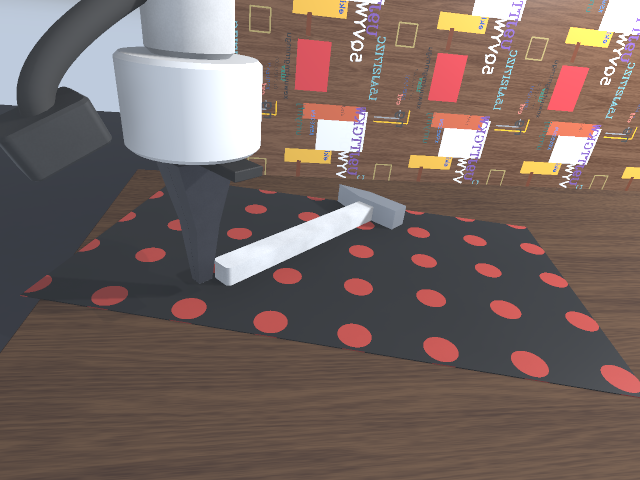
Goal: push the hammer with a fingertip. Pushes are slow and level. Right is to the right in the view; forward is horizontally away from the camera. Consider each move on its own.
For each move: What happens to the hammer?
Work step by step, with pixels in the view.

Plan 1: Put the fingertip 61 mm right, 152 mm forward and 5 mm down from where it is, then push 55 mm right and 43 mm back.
Center of mass: [365, 210]
Path: [297, 206] to [352, 229]
Looking along the push, its line passes 41 mm right of the center of mass.
Pushing on the right turns it counterclockwise.
Answer: It slides, and turns counterclockwise by about 30° (seen from above).

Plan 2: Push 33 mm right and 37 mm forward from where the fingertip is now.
Center of mass: [365, 210]
Path: [202, 279] to [255, 257]
The line of the push goes through the center of mass.
That leaves almost no lever to turn it.
Answer: It slides along with almost no turn.

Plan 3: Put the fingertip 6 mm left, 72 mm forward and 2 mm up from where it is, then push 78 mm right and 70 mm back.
Center of mass: [365, 210]
Path: [217, 230] to [304, 284]
Looking along the push, its line passes 149 mm right of the center of mass.
Pushing on the right turns it counterclockwise.
Answer: It slides, and turns counterclockwise by about 25° (seen from above).
